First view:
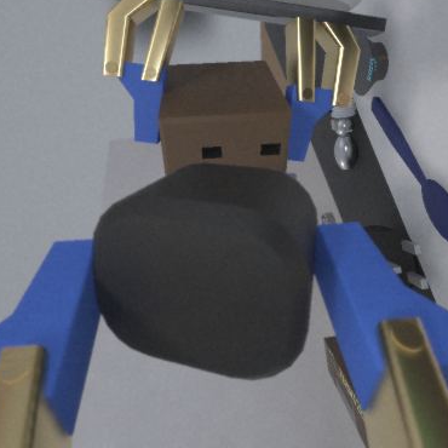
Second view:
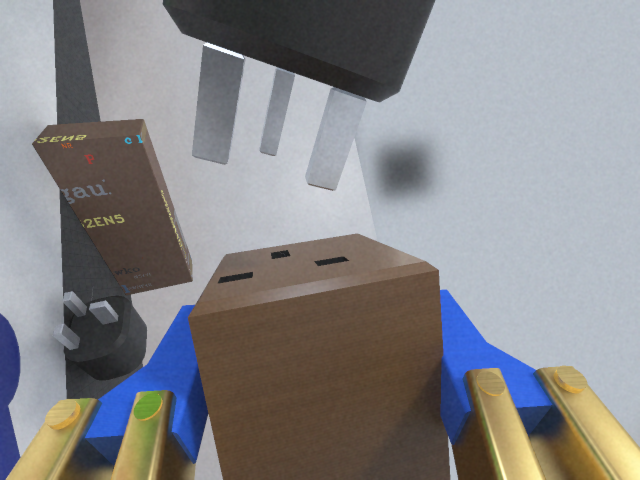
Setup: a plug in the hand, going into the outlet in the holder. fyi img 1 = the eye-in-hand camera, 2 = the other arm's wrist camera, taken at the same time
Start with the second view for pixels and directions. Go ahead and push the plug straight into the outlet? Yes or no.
No. Swing the plug's back end 21 degrees left and 23 degrees to the far side, pivoting on its tip. Shift the plug 5 mm to the far side. Then push it straight in.
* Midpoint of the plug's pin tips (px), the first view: (250, 204)
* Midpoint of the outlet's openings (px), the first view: (241, 171)
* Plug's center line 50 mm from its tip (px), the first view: (194, 282)
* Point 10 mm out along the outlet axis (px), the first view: (244, 187)
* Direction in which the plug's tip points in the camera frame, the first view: [0.30, -0.18, 0.94]
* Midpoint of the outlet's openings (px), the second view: (282, 260)
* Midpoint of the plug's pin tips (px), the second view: (267, 159)
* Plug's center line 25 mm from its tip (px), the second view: (296, 32)
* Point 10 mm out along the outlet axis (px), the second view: (276, 222)
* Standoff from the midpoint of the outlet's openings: 25 mm
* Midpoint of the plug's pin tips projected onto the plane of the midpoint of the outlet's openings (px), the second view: (283, 264)
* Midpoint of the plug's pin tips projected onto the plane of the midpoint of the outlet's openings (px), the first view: (241, 160)
